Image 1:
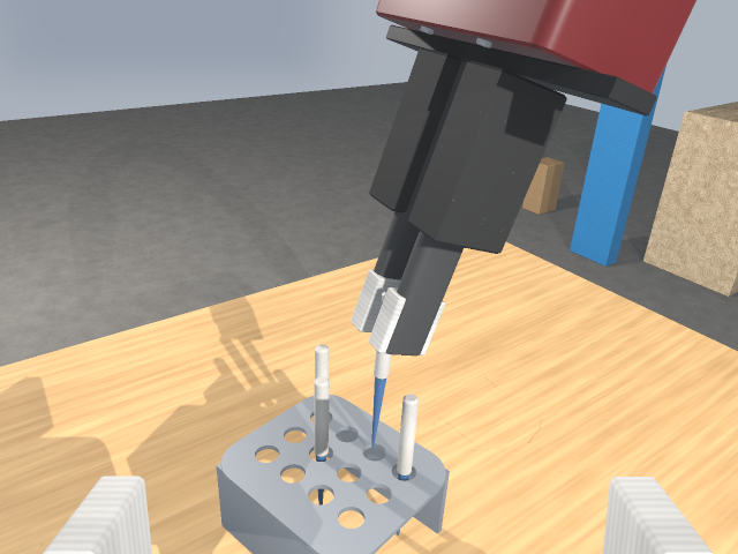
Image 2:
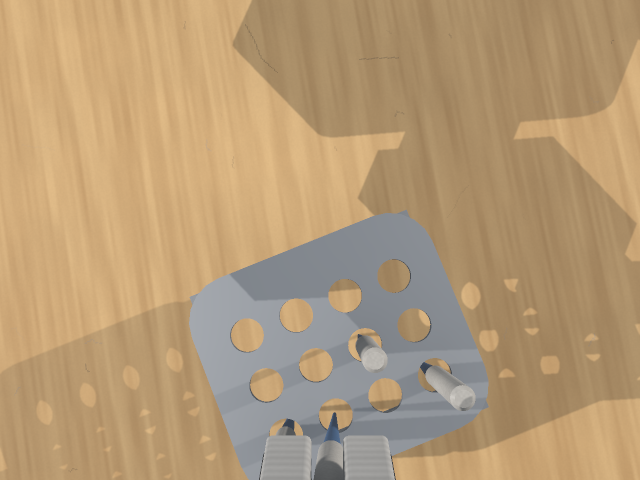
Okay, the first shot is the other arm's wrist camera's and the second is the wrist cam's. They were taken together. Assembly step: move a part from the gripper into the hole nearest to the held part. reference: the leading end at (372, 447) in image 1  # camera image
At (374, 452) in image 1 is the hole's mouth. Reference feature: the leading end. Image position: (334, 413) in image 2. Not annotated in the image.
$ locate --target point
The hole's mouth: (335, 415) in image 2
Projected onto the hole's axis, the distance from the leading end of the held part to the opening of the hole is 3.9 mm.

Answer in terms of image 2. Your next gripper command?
It's lined up and straight, so slide it straight in.
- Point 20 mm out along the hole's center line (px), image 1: (376, 418)
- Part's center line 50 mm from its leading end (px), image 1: (382, 358)
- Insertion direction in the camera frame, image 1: [-0.04, 0.89, 0.46]
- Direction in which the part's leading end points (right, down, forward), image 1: [-0.08, 0.88, 0.48]
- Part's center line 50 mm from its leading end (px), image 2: (330, 464)
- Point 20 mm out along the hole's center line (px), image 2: (336, 430)
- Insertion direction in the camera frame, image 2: [0.01, 0.08, 1.00]
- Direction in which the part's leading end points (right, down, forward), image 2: [0.04, 0.05, 1.00]
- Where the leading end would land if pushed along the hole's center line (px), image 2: (334, 411)
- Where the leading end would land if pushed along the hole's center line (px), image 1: (372, 453)
